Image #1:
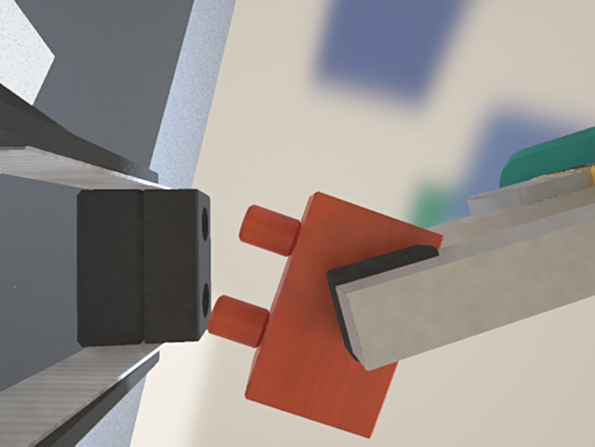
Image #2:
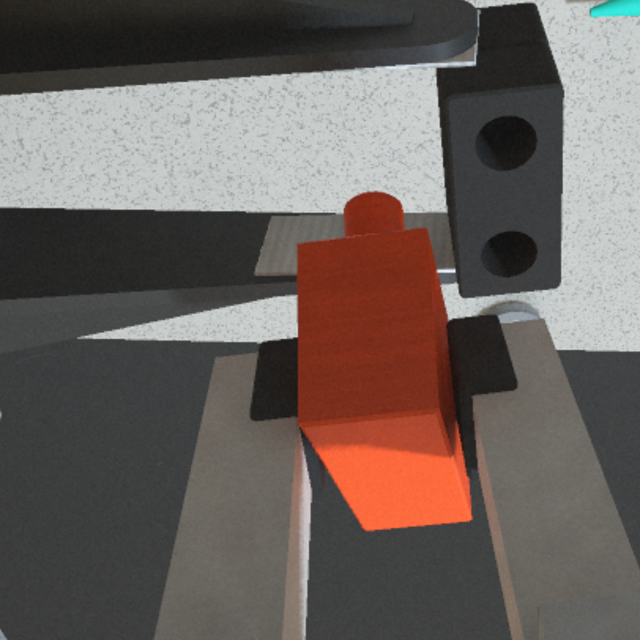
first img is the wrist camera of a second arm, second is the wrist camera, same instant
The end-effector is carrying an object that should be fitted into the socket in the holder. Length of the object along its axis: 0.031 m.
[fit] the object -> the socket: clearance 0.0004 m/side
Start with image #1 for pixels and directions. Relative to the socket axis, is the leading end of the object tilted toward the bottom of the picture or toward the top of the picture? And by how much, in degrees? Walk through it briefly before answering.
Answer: Leading end at [228, 267]
10 mm back along its center line: [282, 285]
If it were straight, that would be at [285, 265]
The difference has a component of 19.7 px toward the bottom of the picture
At about 5.7 px/mm, that's 19.7 / 5.7 = 3.5 mm
Its rear end leans asin(3.5 / 10) = 20° that way, so its leading end points toward the top of the picture
Answer: 20° up

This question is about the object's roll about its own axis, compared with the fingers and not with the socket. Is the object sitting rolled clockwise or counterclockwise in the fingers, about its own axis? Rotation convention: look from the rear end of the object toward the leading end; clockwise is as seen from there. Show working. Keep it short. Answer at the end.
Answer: Across its leading end, its midline runs from [207, 330] to [250, 203]
Square in the fingers, that would run from [205, 332] to [251, 204]
So it's rolled about 5° counterclockwise
Answer: counterclockwise

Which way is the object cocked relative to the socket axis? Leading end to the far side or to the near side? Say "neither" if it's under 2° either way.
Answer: neither

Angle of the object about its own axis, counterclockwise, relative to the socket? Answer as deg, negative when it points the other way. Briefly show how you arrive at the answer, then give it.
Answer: Across its leading end, its midline runs from [207, 330] to [250, 203]
Matched to the socket, that would run from [205, 331] to [251, 204]
So it's rolled about 4° counterclockwise
Answer: +4

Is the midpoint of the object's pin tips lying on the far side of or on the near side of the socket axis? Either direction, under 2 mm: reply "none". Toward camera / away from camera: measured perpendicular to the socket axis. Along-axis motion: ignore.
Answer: near side

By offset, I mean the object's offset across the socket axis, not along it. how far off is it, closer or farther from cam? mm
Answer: closer, 16.1 mm

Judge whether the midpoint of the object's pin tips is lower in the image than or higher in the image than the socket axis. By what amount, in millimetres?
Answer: 1.2 mm lower
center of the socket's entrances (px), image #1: [205, 261]
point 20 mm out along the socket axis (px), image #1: [294, 259]
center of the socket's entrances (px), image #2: [507, 201]
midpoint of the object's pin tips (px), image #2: [385, 245]
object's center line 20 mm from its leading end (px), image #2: [392, 390]
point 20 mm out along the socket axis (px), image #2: [528, 299]
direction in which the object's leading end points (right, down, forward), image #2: [-0.05, -0.91, 0.41]
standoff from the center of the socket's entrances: 7.1 mm
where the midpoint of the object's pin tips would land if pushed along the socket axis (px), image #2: [383, 212]
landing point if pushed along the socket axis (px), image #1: [187, 268]
